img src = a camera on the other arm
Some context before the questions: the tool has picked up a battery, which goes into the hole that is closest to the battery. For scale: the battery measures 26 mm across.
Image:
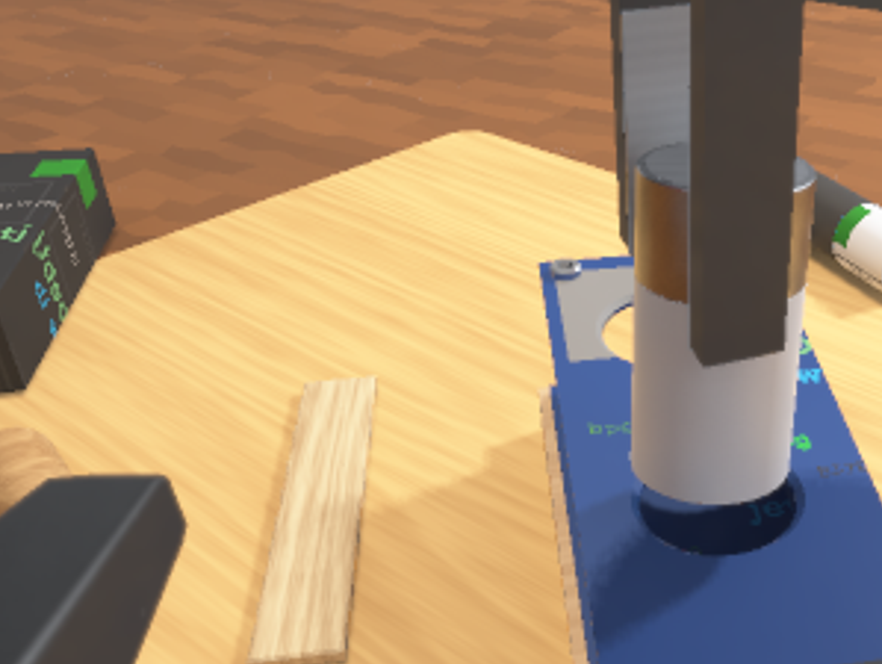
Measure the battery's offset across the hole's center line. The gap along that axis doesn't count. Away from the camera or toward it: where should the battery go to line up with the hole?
Away from it
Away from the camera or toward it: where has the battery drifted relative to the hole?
Toward it
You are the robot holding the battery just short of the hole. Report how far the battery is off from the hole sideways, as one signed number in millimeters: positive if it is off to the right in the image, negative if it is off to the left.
-1 mm
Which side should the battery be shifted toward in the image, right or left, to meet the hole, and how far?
Right, 1 mm
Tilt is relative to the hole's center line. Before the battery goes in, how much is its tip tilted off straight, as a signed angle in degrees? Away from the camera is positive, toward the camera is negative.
-8°
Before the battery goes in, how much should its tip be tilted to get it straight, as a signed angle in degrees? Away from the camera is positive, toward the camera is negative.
+8°
